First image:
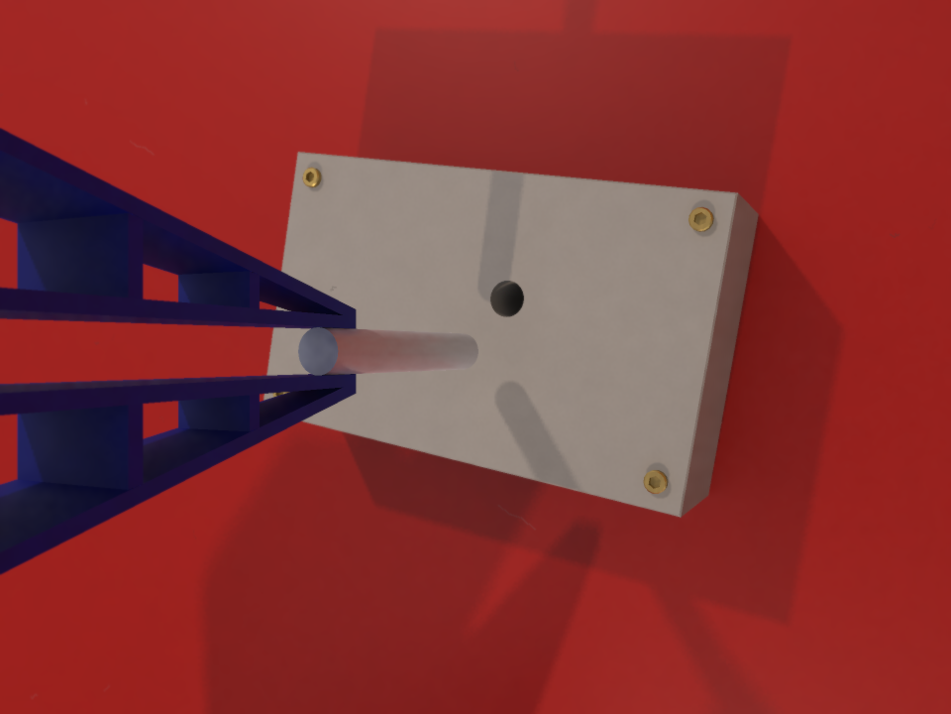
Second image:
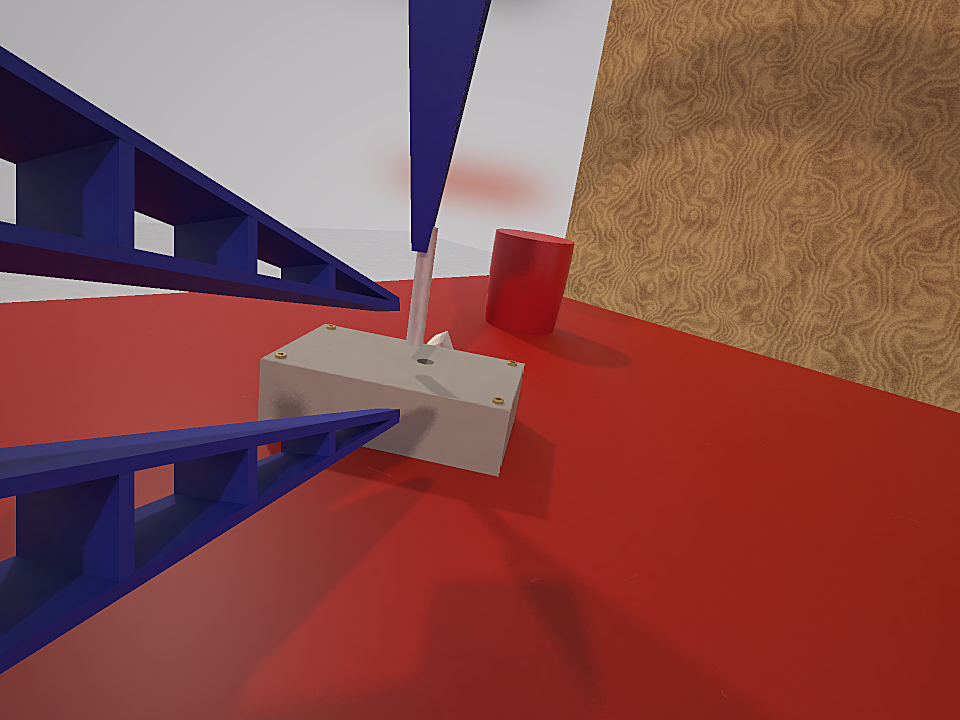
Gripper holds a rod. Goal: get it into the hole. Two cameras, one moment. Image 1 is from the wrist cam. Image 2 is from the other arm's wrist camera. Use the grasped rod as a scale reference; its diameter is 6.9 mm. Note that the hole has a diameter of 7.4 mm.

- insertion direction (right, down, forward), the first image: [0.43, 0.00, 0.90]
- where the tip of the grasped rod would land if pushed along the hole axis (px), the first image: x=484, y=351
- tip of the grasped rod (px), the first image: x=462, y=351
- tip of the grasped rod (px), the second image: x=414, y=344
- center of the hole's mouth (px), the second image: x=425, y=361

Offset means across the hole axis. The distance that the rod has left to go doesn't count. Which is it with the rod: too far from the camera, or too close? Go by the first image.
Too far from the camera, 4.2 mm.

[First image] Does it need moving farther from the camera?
No.
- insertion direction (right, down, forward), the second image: [-0.15, 0.94, 0.31]
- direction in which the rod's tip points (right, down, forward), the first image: [0.43, 0.00, 0.90]
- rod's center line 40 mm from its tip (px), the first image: x=345, y=351
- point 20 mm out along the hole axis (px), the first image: x=463, y=292
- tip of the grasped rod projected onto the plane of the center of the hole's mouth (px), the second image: x=411, y=367
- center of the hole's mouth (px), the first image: x=507, y=298

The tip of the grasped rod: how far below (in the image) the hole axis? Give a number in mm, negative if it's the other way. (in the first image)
+10.9
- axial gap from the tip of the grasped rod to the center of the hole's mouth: 10.4 mm
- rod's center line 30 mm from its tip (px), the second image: x=423, y=271
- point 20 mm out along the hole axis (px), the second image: x=431, y=316
